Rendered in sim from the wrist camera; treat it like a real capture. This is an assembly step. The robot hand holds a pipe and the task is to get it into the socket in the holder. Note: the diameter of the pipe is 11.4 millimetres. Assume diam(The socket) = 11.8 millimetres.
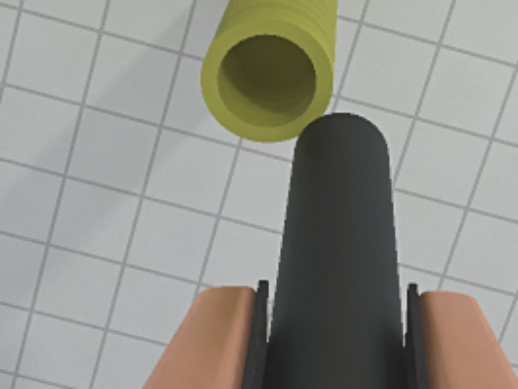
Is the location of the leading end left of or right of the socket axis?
right
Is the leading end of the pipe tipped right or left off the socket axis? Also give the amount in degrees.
0°
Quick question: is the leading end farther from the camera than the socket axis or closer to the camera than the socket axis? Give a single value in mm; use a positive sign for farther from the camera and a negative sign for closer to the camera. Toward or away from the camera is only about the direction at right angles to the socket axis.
8
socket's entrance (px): x=266, y=81
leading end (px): x=341, y=156
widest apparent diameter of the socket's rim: 99 px
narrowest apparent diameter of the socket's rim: 92 px
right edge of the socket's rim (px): x=316, y=87
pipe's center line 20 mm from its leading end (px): x=338, y=252
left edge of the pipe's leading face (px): x=294, y=151
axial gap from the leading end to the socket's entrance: 1 mm
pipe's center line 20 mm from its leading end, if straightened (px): x=338, y=252
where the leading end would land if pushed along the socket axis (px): x=341, y=153
